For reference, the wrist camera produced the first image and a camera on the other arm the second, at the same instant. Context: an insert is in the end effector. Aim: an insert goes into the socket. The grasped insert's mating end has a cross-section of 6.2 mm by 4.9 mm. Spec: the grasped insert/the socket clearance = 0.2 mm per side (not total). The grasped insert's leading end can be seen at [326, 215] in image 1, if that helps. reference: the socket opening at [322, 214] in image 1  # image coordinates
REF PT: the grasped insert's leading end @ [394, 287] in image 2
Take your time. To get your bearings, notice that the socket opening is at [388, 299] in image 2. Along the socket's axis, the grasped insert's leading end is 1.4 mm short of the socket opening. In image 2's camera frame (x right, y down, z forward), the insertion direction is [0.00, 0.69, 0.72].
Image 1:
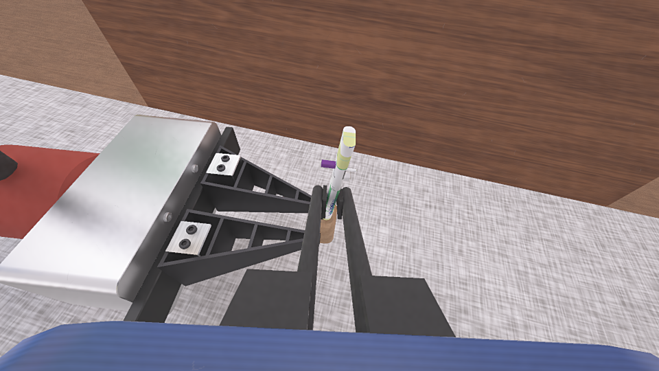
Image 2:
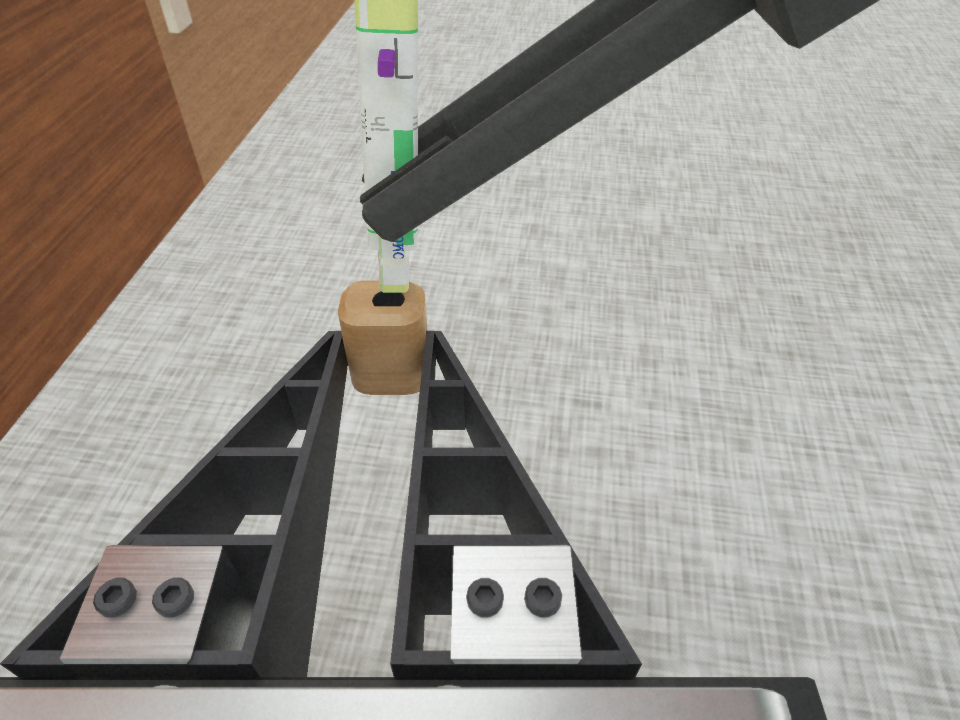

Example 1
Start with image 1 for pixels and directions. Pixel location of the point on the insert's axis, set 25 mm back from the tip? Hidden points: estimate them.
[332, 192]
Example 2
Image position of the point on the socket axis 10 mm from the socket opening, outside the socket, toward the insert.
[322, 205]
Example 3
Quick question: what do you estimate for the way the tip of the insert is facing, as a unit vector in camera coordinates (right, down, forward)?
[-0.14, 0.54, 0.83]
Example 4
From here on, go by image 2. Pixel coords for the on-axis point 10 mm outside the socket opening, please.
[383, 261]
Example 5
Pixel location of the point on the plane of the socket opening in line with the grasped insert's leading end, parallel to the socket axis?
[394, 293]
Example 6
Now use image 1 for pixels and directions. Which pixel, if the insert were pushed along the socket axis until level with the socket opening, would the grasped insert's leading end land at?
[325, 216]
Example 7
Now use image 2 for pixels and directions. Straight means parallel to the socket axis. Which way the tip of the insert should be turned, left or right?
It should be turned to the right.
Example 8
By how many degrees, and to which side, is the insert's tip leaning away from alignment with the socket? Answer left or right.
4 degrees, left
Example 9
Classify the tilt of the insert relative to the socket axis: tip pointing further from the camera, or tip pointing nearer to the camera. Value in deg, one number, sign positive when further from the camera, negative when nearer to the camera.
-5
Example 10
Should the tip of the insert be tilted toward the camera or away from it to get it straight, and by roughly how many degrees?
Away from the camera, 5°
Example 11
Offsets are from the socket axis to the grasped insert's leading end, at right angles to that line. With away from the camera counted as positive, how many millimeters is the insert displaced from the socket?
2.0 mm
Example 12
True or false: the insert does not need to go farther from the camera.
True
